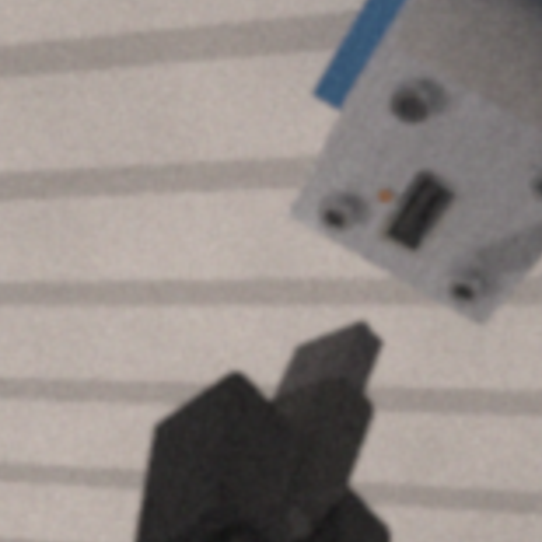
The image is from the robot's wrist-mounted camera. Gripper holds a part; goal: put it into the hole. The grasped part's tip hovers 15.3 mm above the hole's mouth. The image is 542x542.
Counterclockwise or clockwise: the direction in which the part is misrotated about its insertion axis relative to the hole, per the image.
clockwise

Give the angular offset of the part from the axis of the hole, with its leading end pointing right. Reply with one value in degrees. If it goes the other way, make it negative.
0

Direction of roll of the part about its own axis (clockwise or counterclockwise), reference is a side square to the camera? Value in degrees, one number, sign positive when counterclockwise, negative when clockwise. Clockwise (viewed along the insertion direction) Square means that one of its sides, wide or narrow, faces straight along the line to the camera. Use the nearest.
-34

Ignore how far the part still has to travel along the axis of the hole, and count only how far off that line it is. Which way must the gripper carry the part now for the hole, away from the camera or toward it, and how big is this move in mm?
Toward the camera, 11.9 mm.
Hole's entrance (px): (420, 215)
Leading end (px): (339, 343)
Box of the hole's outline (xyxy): [383, 176, 458, 252]
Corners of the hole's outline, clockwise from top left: (425, 176), (458, 195), (415, 252), (383, 234)
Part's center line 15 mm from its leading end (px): (302, 430)
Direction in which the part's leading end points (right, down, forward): [0.31, -0.57, 0.76]
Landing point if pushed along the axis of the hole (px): (372, 265)
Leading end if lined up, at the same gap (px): (389, 293)
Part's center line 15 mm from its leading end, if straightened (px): (302, 430)
